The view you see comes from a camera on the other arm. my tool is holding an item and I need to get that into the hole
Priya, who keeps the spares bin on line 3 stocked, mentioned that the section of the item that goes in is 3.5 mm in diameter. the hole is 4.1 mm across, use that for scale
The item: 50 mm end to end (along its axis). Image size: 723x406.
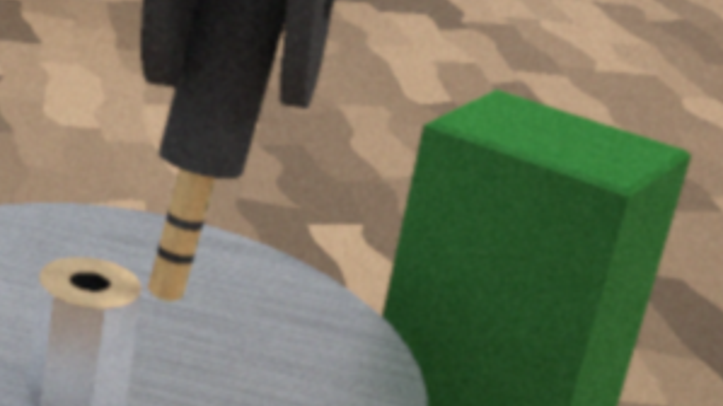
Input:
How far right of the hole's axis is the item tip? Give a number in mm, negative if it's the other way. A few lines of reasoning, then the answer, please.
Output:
Bottom at (164, 296), hole at (90, 282)
Gap along the axis ≈ 0.3 mm
Pushed straight in, it lands at (163, 299)
Its miss has a component of 75.5 px right
Scale that way ≈ 10.51 px/mm
Offset = 75.5 / 10.51 = 7.2 mm
=> +7.2
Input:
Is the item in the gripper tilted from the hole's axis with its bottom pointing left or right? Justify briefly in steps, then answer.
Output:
Bottom at (164, 296)
20 mm back along its center line: (216, 102)
If it were straight, that would be at (193, 105)
The difference has a component of 23.6 px right
At about 11.23 px/mm, that's 23.6 / 11.23 = 2.1 mm
Its back end leans asin(2.1 / 20) = 6° that way, so its bottom points left
=> left
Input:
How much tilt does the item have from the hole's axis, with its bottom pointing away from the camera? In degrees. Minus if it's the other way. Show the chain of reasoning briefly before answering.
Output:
If it were straight, the item would be seen about 61° from end-on
It's seen about 68° from end-on
Its back end leans 68 - 61 = 7° away from the camera, so its bottom points towards the camera
=> -7
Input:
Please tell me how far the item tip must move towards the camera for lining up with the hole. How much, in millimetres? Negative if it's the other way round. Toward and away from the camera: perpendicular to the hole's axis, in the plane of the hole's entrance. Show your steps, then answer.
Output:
Bottom at (164, 296), hole at (90, 282)
Gap along the axis ≈ 0.3 mm
Pushed straight in, it lands at (163, 299)
Its miss has a component of 5.4 px towards the camera
Scale that way ≈ 4.98 px/mm
Offset = 5.4 / 4.98 = 1.1 mm
=> -1.1
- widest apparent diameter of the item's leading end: 26 px
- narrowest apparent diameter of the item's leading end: 10 px
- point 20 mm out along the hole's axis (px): (114, 94)
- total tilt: 9°
